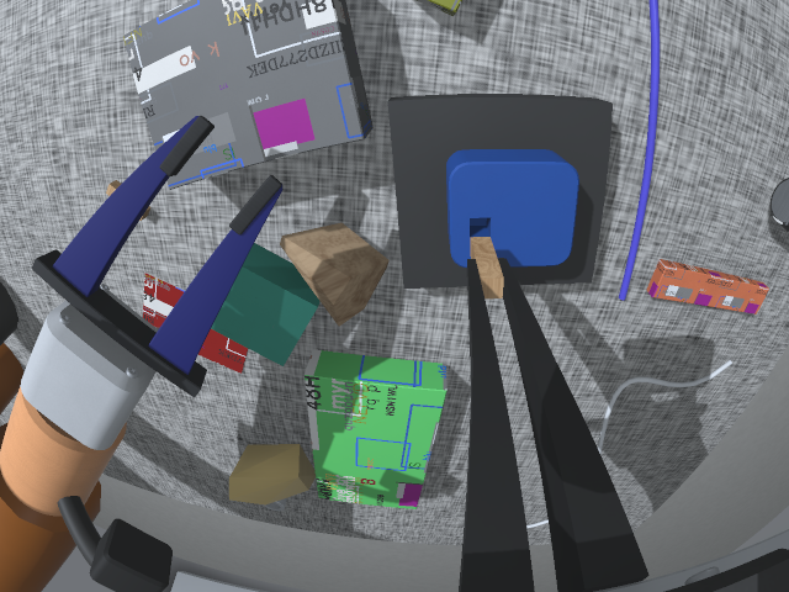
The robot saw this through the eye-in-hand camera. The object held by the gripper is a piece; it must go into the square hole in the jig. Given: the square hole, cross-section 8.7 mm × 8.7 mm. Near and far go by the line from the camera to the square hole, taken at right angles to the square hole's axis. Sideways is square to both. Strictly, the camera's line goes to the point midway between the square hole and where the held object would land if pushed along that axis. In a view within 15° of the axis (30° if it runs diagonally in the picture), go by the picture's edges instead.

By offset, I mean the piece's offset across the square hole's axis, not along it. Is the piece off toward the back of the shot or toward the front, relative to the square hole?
Toward the back

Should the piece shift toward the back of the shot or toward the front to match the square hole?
Toward the front

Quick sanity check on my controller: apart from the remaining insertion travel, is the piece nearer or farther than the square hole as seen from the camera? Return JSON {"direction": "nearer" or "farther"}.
{"direction": "farther"}

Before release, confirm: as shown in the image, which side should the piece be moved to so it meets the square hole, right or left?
Right

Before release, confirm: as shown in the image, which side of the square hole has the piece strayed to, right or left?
Left

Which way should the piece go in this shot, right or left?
It should go right.
